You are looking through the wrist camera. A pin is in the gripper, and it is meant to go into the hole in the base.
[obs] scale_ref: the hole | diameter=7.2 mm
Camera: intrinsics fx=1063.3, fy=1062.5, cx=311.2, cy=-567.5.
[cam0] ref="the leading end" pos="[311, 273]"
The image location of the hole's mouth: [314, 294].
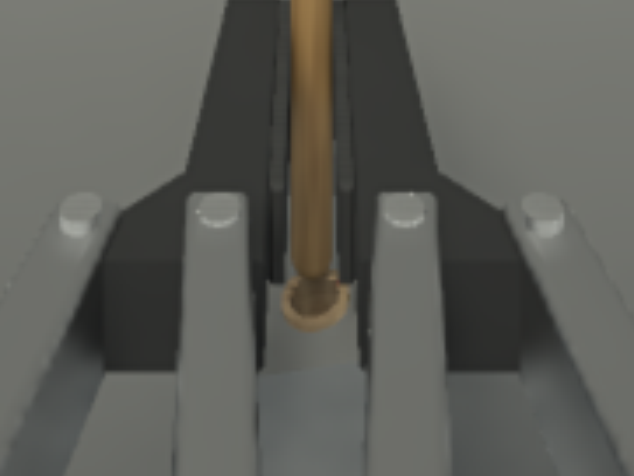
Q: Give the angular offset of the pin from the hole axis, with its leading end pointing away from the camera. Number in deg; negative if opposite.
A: 0
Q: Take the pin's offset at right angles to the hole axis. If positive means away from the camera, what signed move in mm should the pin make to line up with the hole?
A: -1.0 mm
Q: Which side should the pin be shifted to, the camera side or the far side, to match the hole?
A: The camera side, 1.0 mm.
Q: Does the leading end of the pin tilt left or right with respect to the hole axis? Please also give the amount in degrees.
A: left, 9°
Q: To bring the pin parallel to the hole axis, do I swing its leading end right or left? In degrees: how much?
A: right, 9°
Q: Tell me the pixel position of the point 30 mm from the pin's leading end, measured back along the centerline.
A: [311, 72]
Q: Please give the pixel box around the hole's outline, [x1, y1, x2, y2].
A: [290, 274, 338, 315]
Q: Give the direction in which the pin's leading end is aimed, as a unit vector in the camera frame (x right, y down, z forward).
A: [0.00, 1.00, 0.00]
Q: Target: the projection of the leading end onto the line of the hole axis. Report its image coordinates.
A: [312, 279]
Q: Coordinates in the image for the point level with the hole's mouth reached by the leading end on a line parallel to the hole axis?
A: [314, 289]
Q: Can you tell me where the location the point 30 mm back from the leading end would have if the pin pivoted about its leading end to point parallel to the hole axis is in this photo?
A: [279, 77]
